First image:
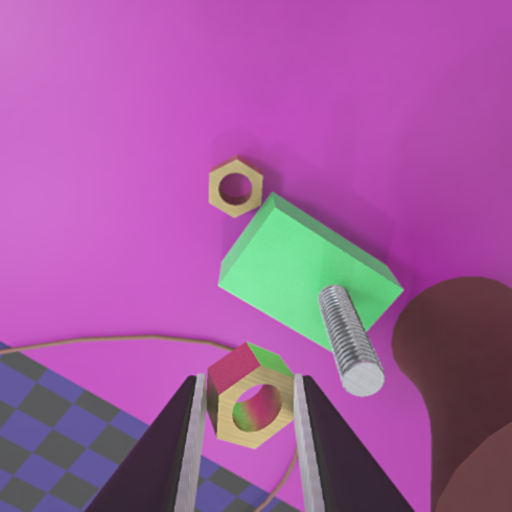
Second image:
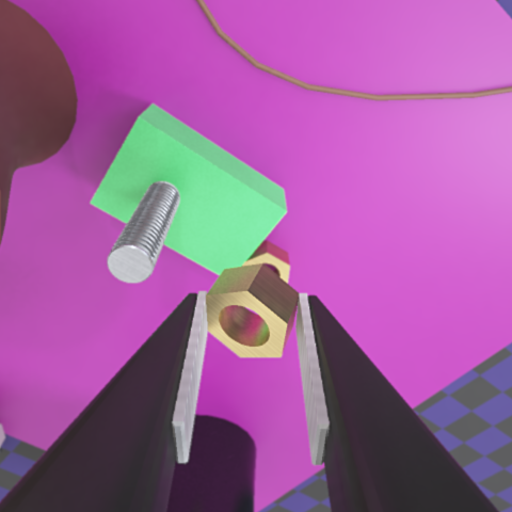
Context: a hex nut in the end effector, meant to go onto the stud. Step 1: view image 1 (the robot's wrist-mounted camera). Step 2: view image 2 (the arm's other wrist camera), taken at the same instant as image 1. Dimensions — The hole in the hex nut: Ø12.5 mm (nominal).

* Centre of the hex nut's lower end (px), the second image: x=259, y=296
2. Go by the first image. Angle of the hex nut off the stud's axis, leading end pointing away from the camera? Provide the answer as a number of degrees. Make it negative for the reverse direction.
+1
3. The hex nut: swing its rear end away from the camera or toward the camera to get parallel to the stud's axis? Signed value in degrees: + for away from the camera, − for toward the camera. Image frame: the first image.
+1
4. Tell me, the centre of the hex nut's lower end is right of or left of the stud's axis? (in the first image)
Left
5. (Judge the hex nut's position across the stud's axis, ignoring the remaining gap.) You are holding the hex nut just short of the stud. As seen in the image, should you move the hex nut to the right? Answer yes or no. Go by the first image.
Yes
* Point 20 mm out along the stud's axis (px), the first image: x=389, y=447
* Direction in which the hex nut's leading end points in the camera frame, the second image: [0.36, -0.49, 0.80]
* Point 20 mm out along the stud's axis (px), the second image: x=102, y=321
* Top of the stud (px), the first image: x=364, y=380
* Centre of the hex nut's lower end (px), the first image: x=243, y=380
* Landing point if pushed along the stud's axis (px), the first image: x=243, y=365
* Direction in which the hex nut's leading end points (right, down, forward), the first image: [-0.35, -0.21, 0.91]
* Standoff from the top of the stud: 5.2 mm
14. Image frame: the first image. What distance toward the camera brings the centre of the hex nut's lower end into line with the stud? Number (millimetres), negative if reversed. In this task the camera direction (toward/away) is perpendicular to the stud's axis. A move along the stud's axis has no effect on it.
-10.9
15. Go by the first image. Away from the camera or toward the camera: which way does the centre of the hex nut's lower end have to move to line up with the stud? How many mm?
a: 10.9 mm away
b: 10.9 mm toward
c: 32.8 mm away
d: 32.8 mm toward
a
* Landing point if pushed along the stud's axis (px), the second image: x=259, y=283
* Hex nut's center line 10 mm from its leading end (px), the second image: x=244, y=325
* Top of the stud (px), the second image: x=129, y=265
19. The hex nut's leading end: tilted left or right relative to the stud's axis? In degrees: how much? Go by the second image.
Right, 19 degrees
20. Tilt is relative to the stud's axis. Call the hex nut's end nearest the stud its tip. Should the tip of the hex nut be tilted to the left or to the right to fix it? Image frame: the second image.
The tip should be tilted to the left.
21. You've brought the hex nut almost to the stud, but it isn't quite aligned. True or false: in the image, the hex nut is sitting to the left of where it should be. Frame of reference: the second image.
False
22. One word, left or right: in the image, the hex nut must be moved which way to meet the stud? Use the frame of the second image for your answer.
left
